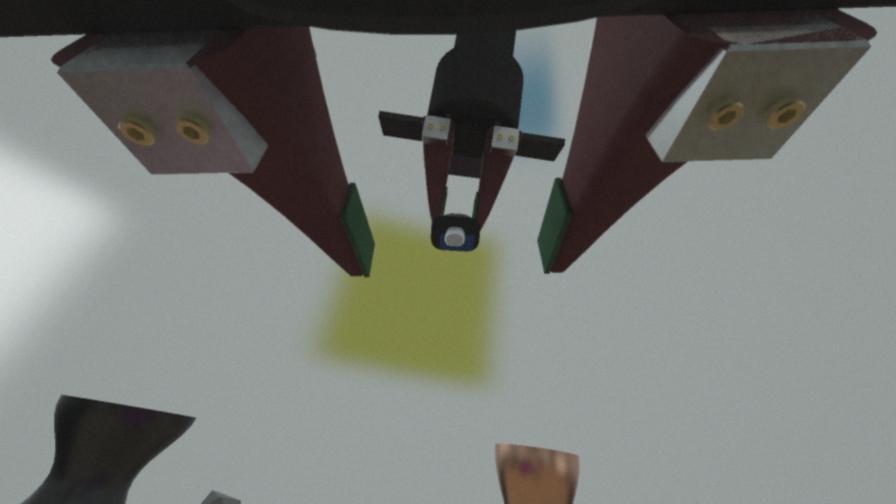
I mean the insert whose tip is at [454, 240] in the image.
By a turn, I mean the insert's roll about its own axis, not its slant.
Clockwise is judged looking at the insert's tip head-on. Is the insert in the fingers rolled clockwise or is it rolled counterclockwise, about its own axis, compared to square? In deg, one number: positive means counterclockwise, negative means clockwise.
6
